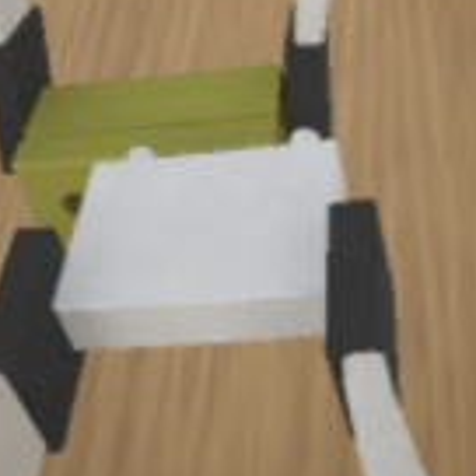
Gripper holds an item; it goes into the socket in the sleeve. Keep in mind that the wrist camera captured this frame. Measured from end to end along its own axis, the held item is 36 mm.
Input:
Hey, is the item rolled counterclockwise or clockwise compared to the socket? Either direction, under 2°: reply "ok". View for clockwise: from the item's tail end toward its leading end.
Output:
ok
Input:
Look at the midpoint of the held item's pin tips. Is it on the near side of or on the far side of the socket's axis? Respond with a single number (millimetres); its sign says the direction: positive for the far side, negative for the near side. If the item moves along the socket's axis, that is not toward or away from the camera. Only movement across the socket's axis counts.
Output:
-15
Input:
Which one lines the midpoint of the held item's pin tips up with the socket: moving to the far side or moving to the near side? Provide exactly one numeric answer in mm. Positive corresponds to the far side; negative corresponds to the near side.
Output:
15
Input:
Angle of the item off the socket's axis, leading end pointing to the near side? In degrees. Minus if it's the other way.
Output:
0
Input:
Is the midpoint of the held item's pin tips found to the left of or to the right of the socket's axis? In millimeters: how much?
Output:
right, 9 mm
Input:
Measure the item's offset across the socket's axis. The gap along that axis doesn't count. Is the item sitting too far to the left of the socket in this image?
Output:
No
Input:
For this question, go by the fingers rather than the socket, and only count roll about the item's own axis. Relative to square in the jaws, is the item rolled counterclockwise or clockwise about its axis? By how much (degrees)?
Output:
0°
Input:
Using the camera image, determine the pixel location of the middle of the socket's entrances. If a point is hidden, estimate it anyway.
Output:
(152, 200)
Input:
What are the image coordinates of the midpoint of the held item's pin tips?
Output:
(222, 147)
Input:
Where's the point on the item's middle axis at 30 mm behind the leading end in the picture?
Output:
(200, 292)
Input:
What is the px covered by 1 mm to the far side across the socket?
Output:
4.5
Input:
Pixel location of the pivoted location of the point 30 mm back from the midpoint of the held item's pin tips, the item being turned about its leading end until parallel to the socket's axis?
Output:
(201, 291)
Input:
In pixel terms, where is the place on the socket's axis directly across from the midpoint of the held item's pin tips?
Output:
(151, 203)
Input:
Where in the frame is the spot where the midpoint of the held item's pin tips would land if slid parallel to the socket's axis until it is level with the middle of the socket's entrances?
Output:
(223, 143)
